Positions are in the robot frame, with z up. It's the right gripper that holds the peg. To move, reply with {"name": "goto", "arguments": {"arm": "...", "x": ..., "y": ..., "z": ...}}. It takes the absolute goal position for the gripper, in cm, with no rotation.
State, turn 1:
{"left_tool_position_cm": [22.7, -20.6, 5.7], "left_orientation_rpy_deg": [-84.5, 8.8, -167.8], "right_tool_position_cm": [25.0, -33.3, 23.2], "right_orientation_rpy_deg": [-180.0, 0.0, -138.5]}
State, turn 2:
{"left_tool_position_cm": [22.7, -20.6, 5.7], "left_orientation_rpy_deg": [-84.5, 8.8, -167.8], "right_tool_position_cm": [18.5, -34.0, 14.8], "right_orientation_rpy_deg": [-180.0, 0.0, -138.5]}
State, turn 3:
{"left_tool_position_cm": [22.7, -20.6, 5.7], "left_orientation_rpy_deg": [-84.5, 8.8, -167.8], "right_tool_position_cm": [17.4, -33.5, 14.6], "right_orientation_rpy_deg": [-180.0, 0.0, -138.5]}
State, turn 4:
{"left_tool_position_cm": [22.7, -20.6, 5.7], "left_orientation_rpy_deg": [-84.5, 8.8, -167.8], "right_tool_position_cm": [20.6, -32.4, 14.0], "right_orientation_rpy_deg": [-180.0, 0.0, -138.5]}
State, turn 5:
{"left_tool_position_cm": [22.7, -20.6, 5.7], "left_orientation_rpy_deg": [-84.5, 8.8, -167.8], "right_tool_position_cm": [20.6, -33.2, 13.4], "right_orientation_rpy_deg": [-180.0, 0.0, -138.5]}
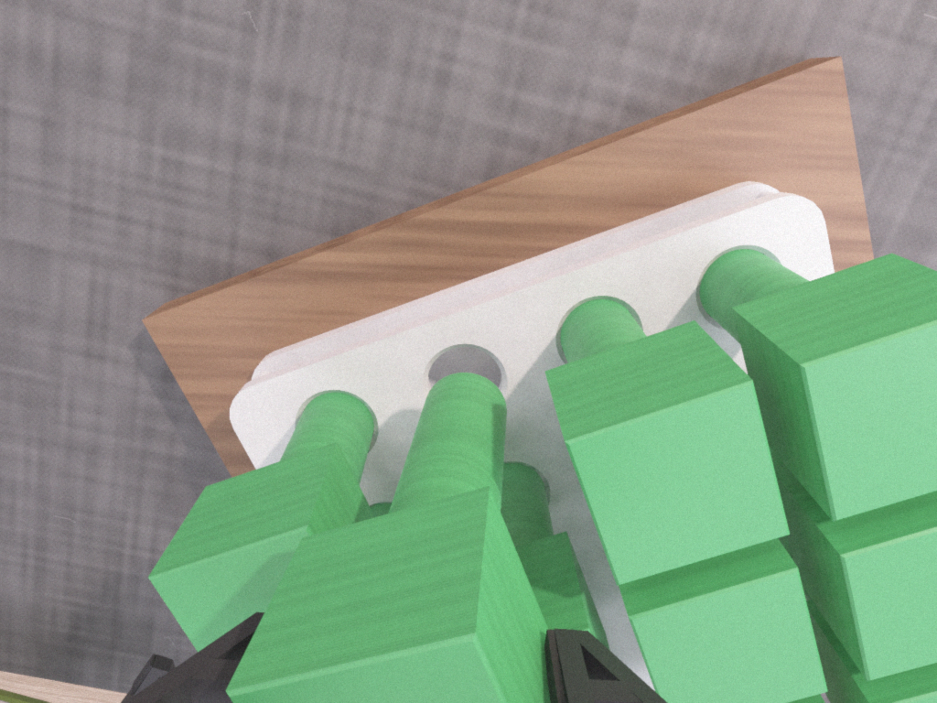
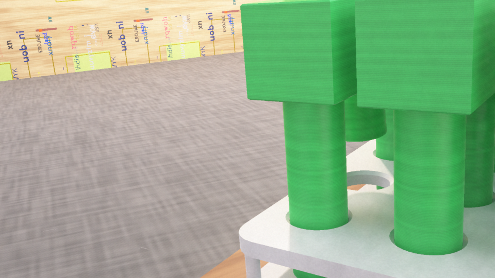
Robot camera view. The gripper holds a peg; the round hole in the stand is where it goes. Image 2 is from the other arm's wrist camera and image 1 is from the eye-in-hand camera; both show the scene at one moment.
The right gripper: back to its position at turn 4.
{"name": "goto", "arguments": {"arm": "right", "x": 20.6, "y": -32.4, "z": 14.0}}
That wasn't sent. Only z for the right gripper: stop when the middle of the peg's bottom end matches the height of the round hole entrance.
{"name": "goto", "arguments": {"arm": "right", "x": 20.6, "y": -33.2, "z": 11.5}}
